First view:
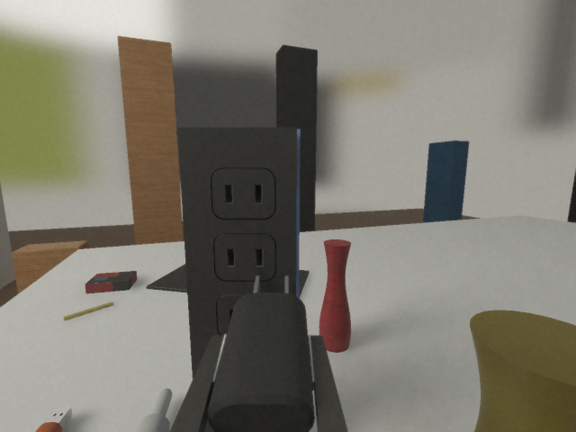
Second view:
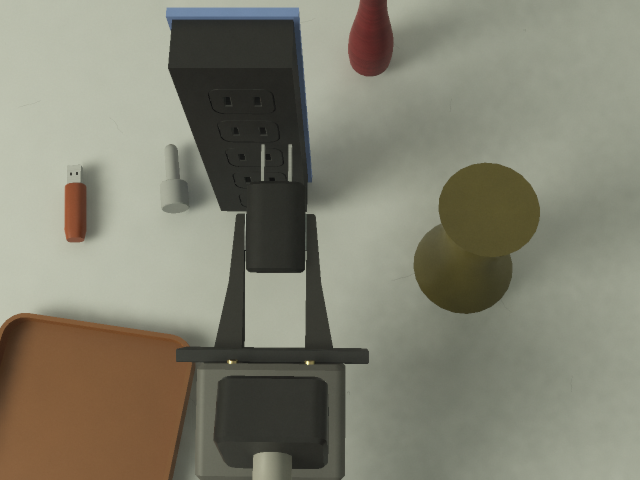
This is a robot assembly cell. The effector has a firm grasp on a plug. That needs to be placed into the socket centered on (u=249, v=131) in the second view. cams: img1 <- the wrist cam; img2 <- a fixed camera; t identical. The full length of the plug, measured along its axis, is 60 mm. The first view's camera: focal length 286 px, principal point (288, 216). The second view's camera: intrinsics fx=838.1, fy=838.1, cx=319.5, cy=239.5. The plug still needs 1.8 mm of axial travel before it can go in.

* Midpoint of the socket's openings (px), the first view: (245, 257)
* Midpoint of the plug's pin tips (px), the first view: (272, 281)
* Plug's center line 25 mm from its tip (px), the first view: (269, 323)
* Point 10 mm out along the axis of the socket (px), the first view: (241, 265)
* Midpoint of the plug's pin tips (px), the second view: (277, 145)
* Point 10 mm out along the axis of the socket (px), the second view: (248, 151)
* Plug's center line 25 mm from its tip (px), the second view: (276, 197)
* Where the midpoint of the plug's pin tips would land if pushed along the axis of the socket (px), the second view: (277, 141)
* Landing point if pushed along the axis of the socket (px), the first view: (272, 279)

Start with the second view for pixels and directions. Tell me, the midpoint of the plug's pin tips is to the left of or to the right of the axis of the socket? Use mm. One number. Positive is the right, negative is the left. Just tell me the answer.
13.2

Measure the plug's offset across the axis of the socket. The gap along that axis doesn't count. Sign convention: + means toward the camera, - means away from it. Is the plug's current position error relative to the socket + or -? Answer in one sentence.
The error is -.

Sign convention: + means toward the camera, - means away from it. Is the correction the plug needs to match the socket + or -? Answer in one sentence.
The correction is +.

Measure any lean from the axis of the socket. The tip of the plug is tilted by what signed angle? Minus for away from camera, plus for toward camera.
+14°

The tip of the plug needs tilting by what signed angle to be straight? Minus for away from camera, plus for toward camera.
-14°

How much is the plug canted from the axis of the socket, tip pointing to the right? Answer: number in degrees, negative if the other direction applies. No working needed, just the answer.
-2

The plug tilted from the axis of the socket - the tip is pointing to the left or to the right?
Left

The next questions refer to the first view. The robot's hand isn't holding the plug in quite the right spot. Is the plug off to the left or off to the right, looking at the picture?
It's off to the right.

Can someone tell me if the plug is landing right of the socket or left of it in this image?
It's landing right of it.
